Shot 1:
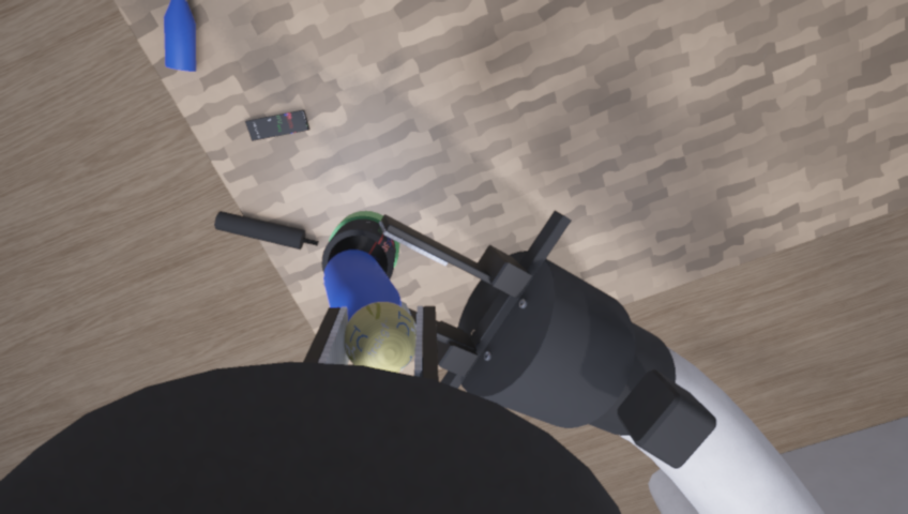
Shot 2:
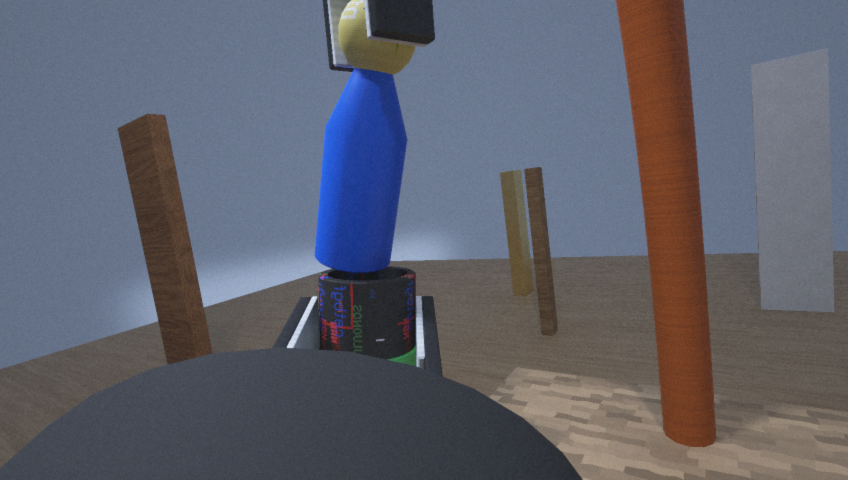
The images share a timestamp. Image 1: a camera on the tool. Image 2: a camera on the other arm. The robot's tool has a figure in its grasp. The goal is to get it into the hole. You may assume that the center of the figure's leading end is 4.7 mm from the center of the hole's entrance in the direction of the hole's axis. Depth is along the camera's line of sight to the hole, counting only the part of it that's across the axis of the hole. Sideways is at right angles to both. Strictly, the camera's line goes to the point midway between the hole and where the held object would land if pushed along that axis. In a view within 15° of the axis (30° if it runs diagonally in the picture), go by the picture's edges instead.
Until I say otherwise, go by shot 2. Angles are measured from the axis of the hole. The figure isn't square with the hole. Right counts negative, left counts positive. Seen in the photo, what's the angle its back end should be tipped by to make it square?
7°
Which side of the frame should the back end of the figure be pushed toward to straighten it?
Left
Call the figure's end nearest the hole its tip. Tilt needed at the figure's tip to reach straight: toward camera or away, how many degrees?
Toward, 13°
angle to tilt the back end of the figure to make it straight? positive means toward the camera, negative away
-13°
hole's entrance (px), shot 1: (358, 264)
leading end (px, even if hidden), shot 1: (352, 277)
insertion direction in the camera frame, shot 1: [-0.09, -0.26, 0.96]
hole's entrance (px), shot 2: (367, 272)
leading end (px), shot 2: (352, 258)
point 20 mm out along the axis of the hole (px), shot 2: (367, 211)
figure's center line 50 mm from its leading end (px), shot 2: (371, 97)
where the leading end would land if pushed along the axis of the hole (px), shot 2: (353, 273)
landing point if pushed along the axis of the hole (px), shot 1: (354, 273)
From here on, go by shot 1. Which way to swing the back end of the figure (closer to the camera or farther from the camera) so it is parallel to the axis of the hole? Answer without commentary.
farther
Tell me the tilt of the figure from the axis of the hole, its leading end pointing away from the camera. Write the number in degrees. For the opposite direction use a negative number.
7
